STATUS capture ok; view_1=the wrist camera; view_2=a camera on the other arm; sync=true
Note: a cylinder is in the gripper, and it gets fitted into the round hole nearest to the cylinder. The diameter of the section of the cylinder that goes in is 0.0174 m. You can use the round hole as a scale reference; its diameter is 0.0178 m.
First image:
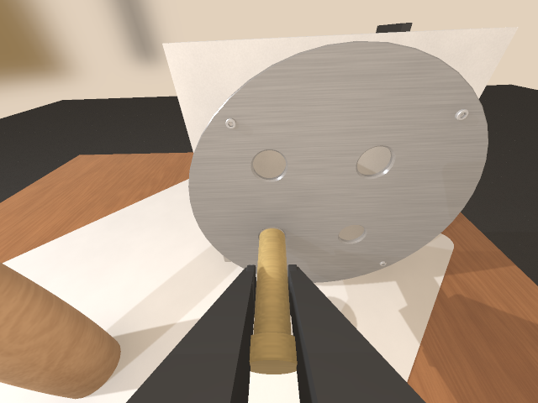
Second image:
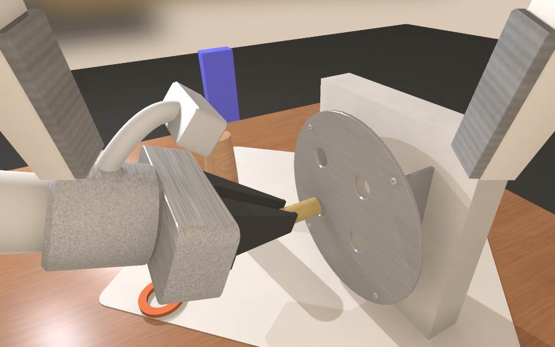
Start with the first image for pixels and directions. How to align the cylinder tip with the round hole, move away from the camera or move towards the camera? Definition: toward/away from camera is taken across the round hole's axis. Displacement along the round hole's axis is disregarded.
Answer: away
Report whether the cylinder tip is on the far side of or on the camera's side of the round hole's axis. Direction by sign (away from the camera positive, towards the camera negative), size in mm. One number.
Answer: -3.7
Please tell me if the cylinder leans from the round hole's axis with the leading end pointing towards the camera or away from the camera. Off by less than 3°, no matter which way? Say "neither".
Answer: neither
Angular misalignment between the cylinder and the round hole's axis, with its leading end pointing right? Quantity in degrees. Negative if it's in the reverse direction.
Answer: 1
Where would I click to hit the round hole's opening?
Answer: [272, 236]
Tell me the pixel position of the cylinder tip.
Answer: [272, 237]
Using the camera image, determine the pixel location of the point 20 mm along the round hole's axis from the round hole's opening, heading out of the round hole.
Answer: [272, 261]
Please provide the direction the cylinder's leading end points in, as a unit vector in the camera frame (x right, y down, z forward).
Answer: [0.01, -0.63, 0.77]
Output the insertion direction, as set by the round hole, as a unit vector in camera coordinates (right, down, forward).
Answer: [0.00, -0.63, 0.78]
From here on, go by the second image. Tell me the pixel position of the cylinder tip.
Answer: [316, 205]
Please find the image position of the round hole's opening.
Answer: [319, 207]
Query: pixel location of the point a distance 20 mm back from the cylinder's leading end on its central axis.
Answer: [298, 212]
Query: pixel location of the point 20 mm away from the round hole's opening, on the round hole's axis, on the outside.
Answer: [301, 214]
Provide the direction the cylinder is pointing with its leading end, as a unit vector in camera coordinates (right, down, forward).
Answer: [0.89, -0.27, 0.36]
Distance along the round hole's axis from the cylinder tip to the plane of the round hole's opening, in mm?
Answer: 3.6 mm
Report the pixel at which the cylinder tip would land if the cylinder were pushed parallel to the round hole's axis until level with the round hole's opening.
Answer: [319, 204]
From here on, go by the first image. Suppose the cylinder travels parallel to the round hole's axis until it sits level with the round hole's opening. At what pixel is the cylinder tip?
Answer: [272, 233]
